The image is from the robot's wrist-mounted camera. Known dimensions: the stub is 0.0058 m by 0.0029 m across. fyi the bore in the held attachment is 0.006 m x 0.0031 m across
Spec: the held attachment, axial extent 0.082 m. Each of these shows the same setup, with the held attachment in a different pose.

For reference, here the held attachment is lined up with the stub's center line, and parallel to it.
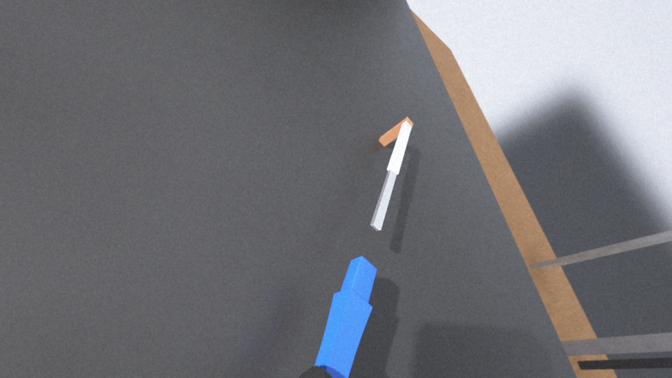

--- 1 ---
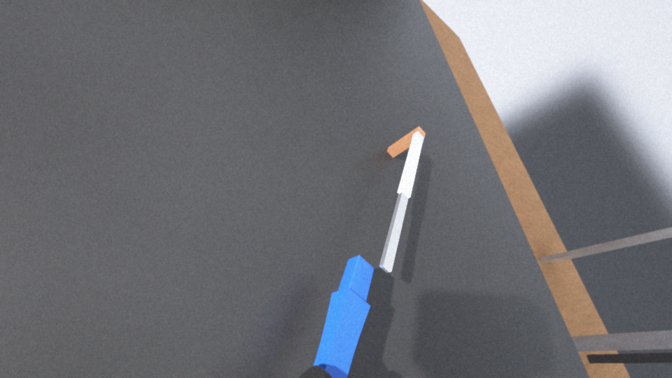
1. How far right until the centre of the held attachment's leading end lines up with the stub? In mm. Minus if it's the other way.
+11.5
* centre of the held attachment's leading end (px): [361, 263]
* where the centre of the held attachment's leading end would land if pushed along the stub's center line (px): [361, 263]
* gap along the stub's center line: 0.3 mm

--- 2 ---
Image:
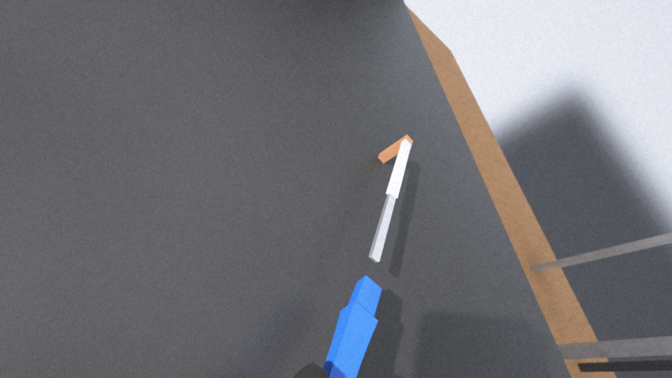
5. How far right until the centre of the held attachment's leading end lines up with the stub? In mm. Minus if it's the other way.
-1.3
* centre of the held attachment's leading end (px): [369, 285]
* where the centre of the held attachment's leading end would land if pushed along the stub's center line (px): [375, 264]
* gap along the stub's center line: 13.2 mm

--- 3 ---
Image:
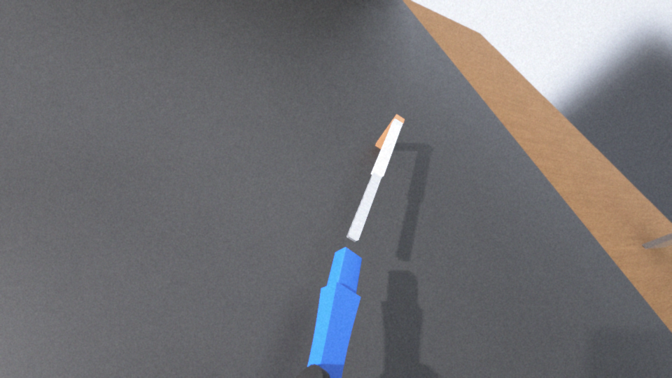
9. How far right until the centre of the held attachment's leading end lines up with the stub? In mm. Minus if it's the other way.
-1.2
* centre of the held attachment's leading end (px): [348, 255]
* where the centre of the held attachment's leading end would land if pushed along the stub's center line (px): [354, 239]
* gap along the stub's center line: 9.7 mm

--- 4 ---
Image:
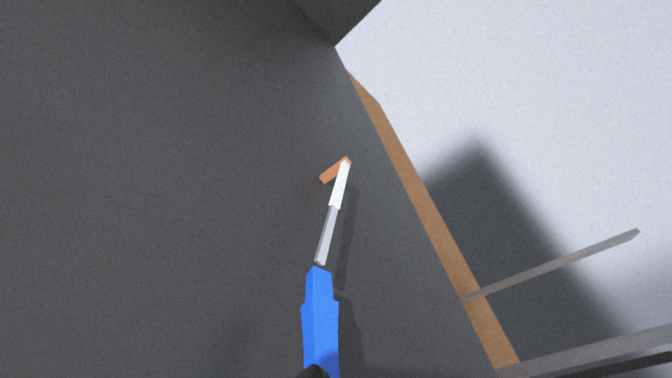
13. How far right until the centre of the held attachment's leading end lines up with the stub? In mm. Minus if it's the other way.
-1.2
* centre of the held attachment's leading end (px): [318, 274]
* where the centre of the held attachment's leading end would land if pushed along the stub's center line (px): [321, 264]
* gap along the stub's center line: 6.7 mm

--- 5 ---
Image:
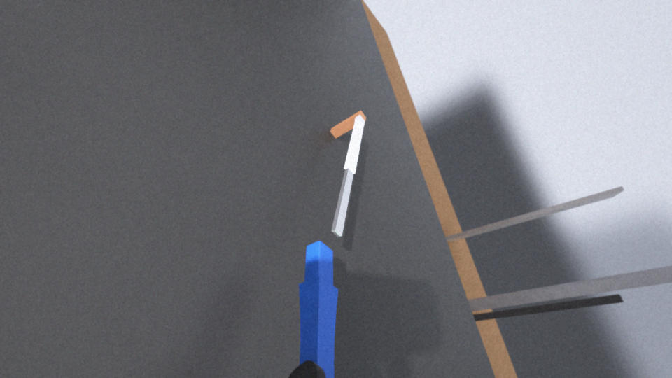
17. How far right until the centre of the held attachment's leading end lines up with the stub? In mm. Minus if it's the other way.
+6.5
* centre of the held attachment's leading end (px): [319, 248]
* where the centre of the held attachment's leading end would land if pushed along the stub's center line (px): [326, 223]
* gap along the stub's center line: 15.5 mm

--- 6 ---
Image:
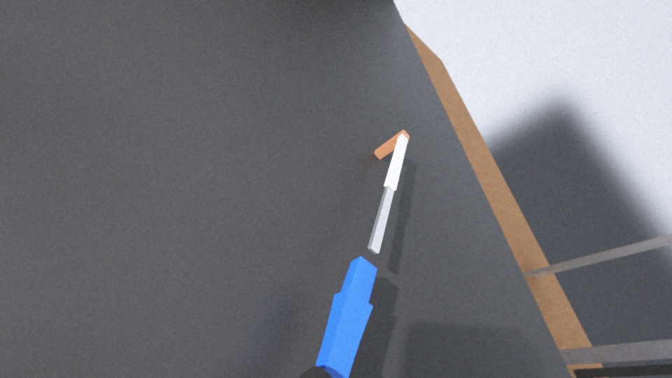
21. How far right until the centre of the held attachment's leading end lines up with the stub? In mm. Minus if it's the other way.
+2.3
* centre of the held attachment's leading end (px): [364, 264]
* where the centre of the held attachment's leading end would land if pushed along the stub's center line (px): [368, 250]
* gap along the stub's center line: 9.6 mm

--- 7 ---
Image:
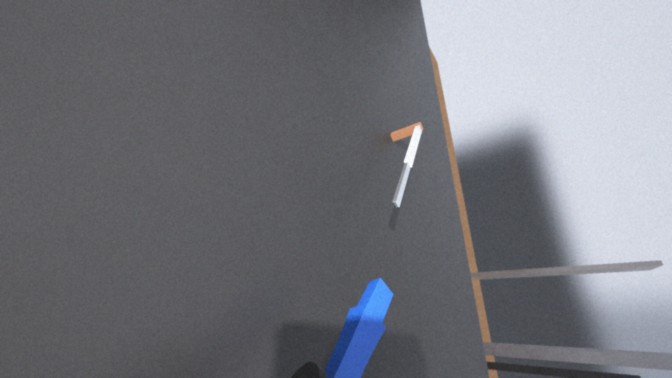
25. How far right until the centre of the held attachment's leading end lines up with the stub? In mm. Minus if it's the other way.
-4.8
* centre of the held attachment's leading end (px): [381, 287]
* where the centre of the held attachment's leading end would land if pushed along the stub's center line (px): [403, 202]
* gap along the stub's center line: 69.8 mm
